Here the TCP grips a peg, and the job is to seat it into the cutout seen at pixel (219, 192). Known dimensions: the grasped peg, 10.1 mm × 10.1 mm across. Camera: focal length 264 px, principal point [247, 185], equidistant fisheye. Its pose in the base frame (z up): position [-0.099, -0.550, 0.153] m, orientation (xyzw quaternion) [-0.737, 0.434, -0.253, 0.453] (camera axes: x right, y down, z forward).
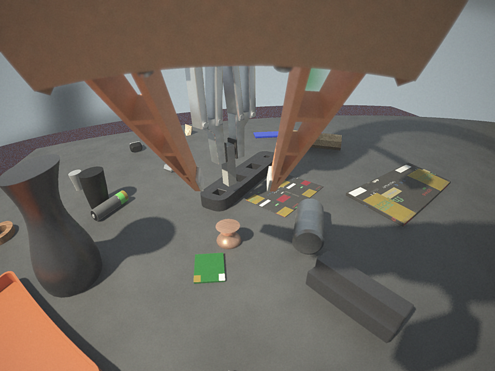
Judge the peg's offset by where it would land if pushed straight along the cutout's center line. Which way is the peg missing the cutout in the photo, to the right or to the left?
It's missing it to the right.

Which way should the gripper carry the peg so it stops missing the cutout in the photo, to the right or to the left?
It should carry it to the left.

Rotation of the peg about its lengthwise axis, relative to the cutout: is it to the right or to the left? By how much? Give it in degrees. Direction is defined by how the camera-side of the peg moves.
Unclear from this view: somewhere between 33 deg left and 15 deg right. A closer look or another angle would help.

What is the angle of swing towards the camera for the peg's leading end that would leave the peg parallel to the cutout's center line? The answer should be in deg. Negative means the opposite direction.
2

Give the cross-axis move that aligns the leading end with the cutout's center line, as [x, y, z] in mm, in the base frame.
[0.0, 15.1, 0.0]

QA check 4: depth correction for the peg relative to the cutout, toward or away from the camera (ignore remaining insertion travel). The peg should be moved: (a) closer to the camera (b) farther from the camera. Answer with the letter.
b

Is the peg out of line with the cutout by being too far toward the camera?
Yes

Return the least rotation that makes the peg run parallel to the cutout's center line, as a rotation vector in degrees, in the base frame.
[0, 2, 0]

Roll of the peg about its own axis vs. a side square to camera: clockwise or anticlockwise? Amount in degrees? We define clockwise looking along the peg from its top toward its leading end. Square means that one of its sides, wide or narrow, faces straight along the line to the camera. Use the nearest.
Hard to tell from this view: probably between 9 deg anticlockwise and 57 deg anticlockwise. I'd look again from closer, or from another side.

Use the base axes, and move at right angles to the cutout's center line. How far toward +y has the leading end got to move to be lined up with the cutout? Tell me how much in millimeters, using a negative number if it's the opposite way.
15.1
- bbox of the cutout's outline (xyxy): [211, 188, 226, 195]
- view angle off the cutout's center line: 61 deg
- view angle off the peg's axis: 61 deg
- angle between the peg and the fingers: 3 deg
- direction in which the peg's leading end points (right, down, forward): [0.04, 0.87, 0.49]
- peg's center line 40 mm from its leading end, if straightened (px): [227, 147]
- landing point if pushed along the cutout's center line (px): [230, 195]
